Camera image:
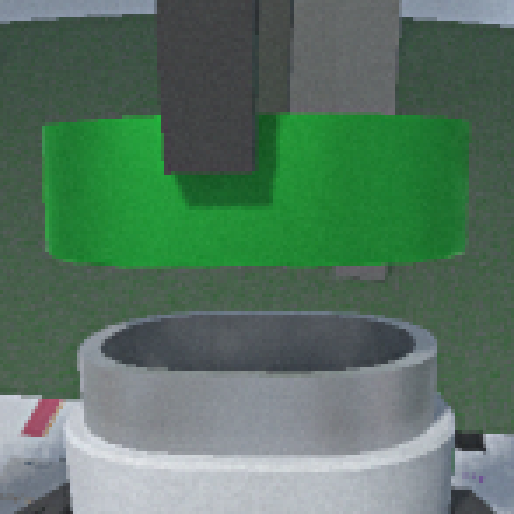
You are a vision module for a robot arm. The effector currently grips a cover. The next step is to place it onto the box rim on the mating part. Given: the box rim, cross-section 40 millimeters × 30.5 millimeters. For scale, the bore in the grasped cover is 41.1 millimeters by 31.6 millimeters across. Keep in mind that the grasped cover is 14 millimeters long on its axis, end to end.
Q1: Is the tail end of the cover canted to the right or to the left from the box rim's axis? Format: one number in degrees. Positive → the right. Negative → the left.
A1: 0
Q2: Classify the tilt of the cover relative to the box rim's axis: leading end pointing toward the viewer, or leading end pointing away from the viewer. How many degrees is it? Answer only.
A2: 0 degrees
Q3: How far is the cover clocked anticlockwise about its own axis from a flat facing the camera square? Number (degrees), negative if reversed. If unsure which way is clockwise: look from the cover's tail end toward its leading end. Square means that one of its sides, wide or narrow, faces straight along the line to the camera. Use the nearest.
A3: -6
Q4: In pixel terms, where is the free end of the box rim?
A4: (258, 338)
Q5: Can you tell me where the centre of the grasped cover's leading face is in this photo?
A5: (257, 242)
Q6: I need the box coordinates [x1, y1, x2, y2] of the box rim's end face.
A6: [80, 311, 437, 377]
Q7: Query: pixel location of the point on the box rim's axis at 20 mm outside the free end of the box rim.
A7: (256, 159)
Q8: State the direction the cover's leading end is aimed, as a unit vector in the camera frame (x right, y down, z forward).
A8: [-0.01, 0.95, 0.31]
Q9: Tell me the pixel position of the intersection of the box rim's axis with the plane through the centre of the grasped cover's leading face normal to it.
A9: (257, 242)
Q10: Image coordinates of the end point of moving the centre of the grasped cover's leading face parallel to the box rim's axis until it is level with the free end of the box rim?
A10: (258, 338)
